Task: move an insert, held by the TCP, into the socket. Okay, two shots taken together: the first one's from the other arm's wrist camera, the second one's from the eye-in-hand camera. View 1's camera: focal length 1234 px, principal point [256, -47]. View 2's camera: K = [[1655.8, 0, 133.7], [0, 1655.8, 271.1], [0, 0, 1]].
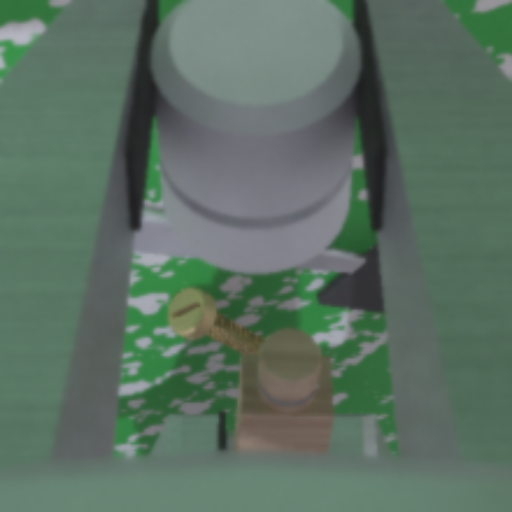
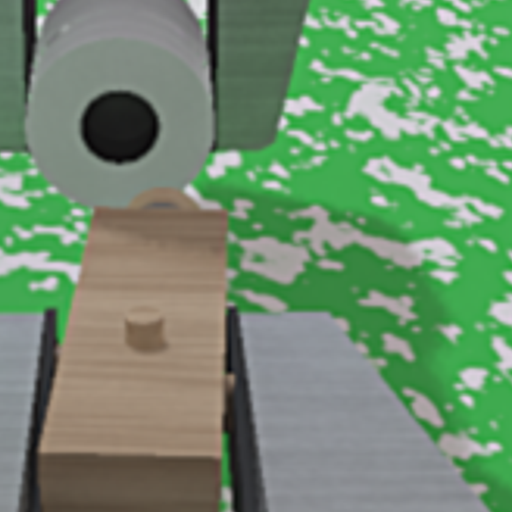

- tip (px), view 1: [291, 353]
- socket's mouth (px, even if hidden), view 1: [255, 192]
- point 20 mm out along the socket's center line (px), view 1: [255, 294]
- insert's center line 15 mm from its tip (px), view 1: [282, 420]
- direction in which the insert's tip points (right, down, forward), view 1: [0.06, -0.78, -0.63]
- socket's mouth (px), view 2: [119, 127]
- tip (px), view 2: [164, 224]
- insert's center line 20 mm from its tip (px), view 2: [152, 320]
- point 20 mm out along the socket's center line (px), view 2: [117, 209]
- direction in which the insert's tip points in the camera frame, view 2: [0.06, -0.40, 0.91]
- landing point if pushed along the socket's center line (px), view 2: [160, 103]
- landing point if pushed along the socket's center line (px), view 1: [296, 213]
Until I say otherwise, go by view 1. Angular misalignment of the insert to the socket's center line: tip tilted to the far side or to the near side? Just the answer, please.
far side
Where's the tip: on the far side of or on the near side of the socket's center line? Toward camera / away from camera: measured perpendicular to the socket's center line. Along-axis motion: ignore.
near side
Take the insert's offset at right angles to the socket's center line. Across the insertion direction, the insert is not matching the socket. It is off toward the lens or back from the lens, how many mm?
Toward the lens, 2.6 mm.
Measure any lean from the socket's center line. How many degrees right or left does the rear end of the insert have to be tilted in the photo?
3° right.
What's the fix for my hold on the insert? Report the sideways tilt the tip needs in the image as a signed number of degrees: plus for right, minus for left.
-3°
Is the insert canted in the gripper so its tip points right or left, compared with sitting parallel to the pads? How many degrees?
3° right
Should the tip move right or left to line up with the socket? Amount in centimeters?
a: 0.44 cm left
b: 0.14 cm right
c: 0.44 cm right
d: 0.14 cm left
a
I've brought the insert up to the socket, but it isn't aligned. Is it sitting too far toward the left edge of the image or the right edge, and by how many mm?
The right edge, 4.4 mm
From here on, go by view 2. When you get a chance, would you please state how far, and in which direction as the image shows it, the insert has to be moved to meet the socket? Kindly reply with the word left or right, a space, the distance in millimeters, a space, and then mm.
left 4.3 mm
